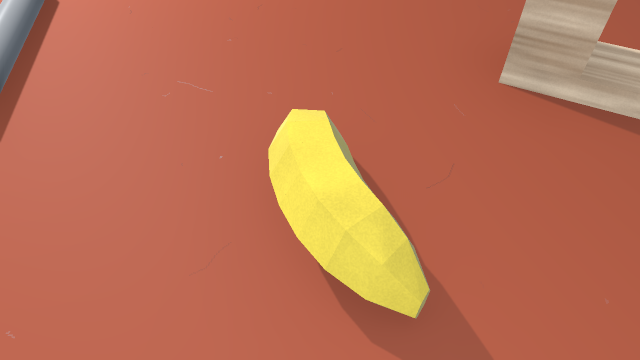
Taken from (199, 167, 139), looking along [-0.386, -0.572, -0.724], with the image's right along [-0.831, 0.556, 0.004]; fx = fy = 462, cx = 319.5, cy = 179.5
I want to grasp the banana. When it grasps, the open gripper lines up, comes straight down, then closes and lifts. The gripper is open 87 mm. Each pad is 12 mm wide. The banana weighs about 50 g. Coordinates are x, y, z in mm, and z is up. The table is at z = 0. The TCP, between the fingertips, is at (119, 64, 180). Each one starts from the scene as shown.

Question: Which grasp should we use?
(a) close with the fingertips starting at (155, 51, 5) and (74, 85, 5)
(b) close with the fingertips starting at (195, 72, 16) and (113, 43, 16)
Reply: (a)

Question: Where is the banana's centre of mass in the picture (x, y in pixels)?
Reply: (330, 192)
